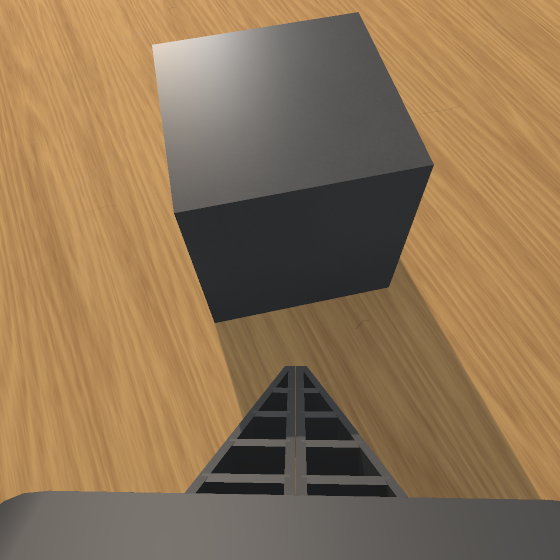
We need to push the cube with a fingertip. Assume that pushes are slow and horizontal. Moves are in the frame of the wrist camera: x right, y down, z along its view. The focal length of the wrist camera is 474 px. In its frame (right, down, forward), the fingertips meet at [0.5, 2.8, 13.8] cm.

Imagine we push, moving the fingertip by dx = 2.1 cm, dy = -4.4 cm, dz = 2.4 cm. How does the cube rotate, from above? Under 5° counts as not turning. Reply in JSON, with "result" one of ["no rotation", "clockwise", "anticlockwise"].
{"result": "anticlockwise"}

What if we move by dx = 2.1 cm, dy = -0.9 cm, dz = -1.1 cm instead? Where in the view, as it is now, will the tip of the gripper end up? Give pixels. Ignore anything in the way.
[374, 351]
